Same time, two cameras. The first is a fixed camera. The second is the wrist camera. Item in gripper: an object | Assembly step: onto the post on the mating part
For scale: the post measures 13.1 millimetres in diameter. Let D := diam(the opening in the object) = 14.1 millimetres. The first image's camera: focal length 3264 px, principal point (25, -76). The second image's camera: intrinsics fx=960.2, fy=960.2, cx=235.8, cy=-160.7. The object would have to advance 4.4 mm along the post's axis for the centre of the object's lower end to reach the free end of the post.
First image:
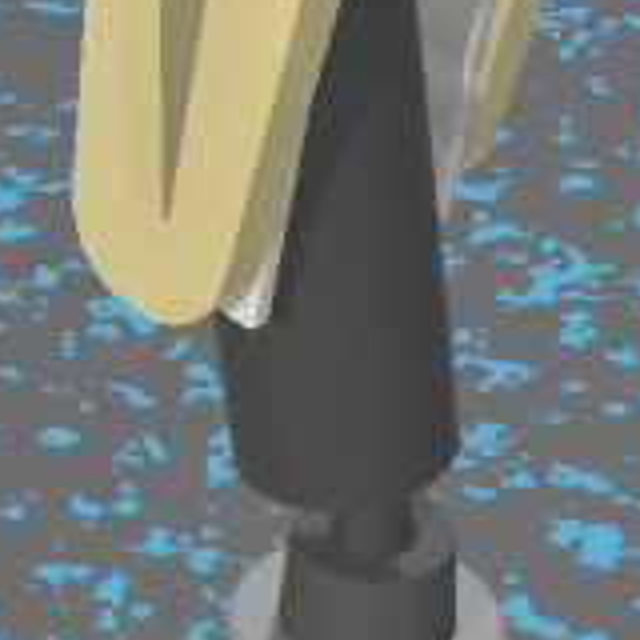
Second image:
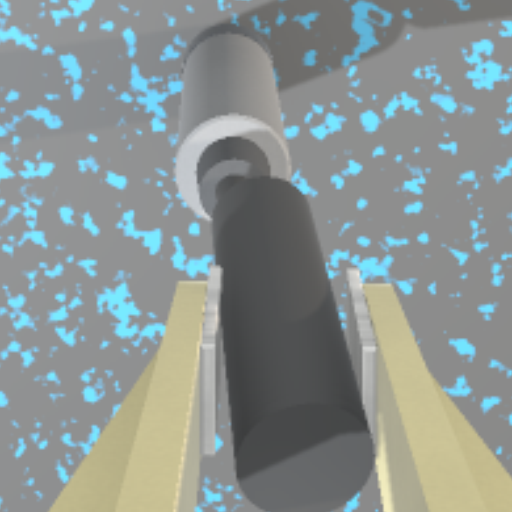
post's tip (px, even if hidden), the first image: (377, 470)
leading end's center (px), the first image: (346, 446)
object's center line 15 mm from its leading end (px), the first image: (324, 263)
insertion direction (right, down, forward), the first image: [-0.01, 0.89, 0.46]
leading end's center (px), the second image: (261, 220)
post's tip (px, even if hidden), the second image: (235, 208)
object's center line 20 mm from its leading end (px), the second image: (277, 310)
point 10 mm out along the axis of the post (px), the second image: (236, 239)
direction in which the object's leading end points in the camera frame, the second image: [-0.09, -0.24, 0.97]
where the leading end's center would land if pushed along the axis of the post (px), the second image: (260, 207)
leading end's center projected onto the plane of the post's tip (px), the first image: (343, 496)
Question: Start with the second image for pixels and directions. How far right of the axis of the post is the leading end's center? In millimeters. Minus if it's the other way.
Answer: +4.1
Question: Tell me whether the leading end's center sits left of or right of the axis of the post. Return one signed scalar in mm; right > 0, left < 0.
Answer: +4.1
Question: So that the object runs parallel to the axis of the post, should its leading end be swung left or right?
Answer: right
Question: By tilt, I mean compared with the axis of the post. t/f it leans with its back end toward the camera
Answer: false
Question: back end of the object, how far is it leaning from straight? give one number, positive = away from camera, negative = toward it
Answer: +8.4°
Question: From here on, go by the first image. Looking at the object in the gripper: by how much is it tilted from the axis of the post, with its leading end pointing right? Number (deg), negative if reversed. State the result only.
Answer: +8.7
